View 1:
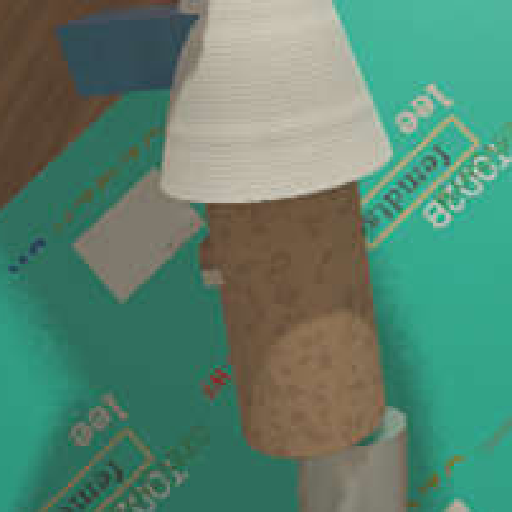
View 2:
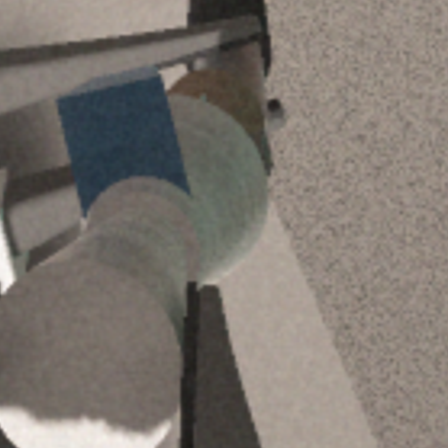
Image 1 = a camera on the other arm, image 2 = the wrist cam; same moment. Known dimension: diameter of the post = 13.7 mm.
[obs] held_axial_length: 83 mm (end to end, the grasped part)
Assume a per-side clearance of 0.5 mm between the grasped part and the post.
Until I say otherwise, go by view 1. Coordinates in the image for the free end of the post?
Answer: (352, 422)

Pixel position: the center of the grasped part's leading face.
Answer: (315, 418)

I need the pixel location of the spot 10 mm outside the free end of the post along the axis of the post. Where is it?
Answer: (351, 346)

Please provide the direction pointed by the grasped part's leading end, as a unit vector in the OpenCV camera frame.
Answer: [0.10, 0.97, 0.24]

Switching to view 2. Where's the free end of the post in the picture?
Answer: (230, 139)

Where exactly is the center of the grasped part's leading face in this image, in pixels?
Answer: (211, 121)

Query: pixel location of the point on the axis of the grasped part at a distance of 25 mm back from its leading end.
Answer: (184, 171)

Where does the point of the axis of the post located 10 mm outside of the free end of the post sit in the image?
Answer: (231, 163)

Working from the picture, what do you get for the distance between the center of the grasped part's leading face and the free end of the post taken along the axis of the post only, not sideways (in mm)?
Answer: 1.5

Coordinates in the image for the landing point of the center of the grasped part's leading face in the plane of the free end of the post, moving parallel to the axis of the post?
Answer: (211, 118)

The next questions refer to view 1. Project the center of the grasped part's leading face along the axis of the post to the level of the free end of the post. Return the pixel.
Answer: (315, 430)

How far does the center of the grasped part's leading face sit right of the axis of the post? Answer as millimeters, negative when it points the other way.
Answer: -4.6

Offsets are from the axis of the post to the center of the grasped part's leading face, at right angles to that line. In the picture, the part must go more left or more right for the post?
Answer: More right

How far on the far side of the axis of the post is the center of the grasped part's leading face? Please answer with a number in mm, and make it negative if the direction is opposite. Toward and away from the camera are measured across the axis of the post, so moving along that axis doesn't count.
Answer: -1.6

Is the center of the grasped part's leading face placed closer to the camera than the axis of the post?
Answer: yes

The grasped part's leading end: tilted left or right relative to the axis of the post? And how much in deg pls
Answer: 6.4° right

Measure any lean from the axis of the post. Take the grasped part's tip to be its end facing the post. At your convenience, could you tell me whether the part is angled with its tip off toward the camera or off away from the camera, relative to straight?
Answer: Away
